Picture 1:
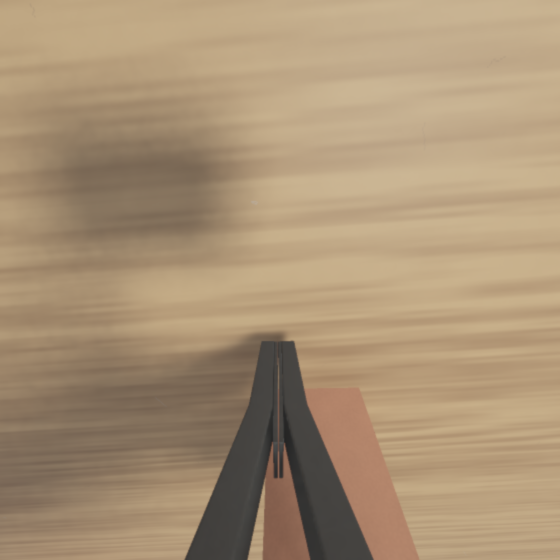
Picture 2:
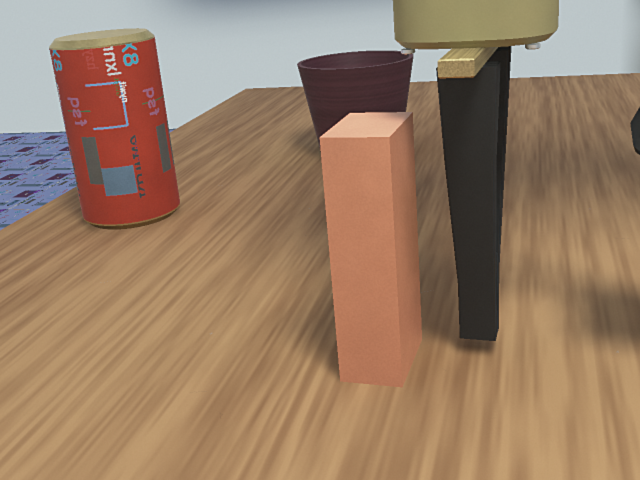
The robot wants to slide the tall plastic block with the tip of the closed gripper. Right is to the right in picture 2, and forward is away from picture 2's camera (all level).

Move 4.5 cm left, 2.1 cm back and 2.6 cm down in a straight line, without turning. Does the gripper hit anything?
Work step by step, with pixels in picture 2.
Path of the gripper's tip: [479, 333] to [379, 422]
Height above the table: 0.7 cm to -1.9 cm
After 1.6 cm, a finger hits the table at [433, 357].
Answer: Yes
